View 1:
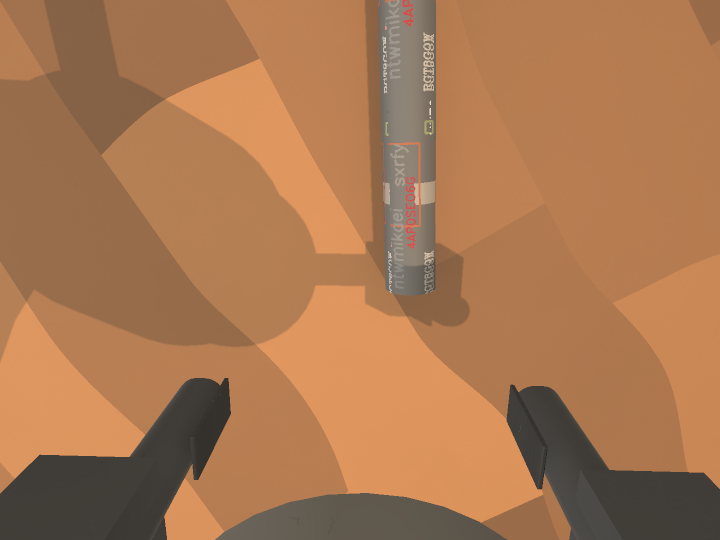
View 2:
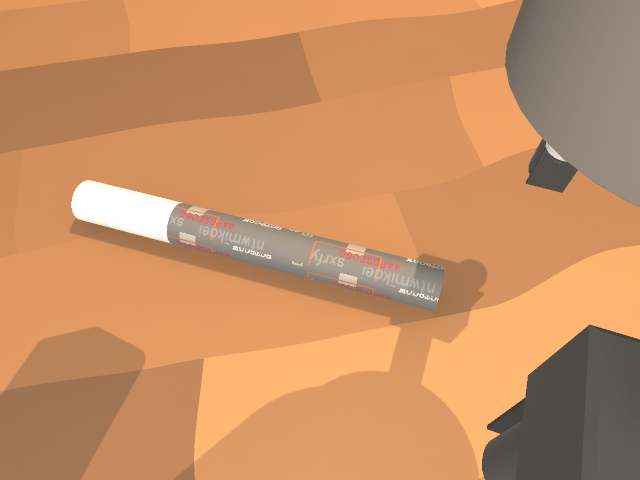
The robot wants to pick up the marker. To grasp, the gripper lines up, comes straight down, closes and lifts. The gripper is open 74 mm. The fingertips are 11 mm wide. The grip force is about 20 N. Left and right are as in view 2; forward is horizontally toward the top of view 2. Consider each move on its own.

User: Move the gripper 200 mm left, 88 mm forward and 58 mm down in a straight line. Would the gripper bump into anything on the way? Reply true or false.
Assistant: true

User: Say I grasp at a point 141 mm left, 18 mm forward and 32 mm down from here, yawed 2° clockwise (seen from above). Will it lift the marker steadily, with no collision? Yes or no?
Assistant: No

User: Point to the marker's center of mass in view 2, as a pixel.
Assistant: (250, 241)

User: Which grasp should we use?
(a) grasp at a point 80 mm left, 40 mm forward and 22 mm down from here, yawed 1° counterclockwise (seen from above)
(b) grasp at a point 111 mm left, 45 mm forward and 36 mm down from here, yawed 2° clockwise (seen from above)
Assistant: (b)

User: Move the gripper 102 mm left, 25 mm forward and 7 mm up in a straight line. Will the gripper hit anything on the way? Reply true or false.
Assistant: false

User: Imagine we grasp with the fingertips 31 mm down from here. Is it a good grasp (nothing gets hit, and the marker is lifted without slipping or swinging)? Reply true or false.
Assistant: false

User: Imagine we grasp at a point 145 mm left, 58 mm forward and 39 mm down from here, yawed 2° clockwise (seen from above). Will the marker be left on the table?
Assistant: No.

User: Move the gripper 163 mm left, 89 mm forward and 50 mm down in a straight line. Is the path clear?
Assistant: No.

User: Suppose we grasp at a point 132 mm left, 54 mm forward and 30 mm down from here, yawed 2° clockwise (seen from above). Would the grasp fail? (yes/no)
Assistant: yes

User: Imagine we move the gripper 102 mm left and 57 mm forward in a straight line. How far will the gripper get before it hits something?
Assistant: All the way

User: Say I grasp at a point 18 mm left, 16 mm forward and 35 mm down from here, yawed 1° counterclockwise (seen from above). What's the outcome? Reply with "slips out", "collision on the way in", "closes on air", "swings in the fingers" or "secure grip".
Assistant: secure grip

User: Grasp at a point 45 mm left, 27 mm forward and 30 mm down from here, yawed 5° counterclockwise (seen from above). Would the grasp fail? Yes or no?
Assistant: Yes

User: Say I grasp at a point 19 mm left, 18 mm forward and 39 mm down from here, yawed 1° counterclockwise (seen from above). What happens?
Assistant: It's held firmly, and lifts cleanly.
